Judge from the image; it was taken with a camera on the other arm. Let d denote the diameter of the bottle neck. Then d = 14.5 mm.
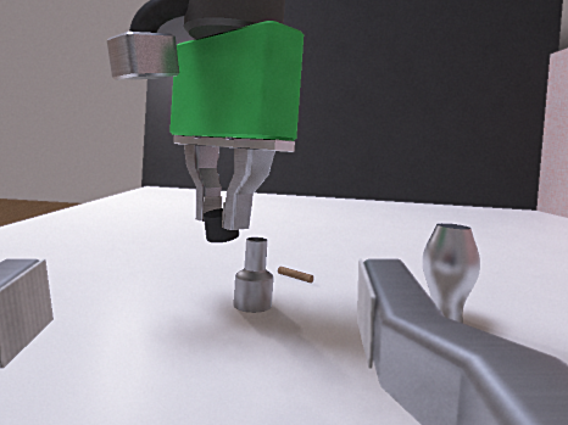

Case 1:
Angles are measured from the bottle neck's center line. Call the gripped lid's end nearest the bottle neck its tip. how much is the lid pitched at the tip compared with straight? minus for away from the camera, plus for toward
-7°
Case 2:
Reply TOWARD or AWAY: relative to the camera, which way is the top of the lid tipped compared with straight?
TOWARD
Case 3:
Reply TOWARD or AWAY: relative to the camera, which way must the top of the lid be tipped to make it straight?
AWAY
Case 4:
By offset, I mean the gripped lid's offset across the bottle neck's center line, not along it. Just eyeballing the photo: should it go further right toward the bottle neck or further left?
It should go further right.
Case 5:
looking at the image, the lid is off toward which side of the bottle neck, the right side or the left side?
the left side
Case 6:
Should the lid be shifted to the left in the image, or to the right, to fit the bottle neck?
It should be shifted to the right.
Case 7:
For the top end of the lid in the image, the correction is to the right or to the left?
right
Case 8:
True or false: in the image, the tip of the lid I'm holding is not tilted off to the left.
True
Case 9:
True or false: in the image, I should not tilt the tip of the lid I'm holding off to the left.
False
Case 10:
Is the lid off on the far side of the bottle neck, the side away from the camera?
No
